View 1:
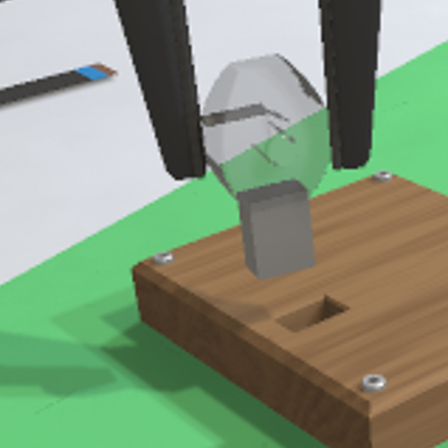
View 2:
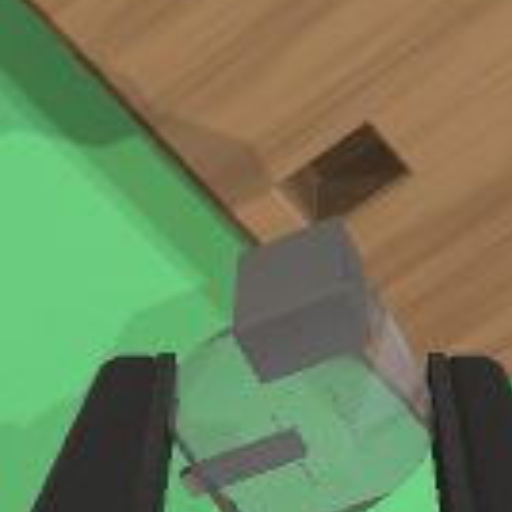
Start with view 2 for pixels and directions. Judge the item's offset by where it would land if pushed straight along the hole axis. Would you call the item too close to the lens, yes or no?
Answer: No

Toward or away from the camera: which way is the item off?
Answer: Away from the camera

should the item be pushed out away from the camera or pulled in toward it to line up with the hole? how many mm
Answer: pulled in toward the camera, 3 mm

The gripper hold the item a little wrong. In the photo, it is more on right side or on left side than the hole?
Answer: Left side

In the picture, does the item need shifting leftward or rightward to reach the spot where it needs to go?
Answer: It needs shifting rightward.

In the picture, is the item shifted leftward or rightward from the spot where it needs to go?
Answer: It's shifted leftward.

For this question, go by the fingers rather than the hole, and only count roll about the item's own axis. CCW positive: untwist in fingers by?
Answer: -25°

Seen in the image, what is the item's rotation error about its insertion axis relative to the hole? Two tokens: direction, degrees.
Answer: clockwise 13
